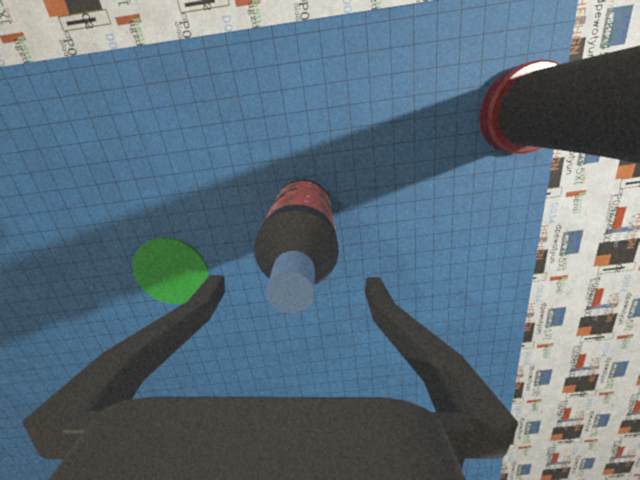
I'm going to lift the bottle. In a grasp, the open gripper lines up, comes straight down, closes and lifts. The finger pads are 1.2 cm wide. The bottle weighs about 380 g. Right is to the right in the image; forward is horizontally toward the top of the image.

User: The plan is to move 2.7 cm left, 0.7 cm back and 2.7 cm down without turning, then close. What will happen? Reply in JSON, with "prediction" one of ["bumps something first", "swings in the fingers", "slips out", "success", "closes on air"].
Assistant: {"prediction": "success"}

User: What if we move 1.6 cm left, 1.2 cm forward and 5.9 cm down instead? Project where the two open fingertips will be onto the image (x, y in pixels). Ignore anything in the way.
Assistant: [223, 230] and [331, 232]

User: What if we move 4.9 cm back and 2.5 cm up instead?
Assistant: [222, 386] and [367, 386]

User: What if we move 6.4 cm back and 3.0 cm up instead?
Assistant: [223, 412] and [367, 413]

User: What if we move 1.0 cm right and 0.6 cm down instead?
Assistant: [244, 278] and [380, 280]
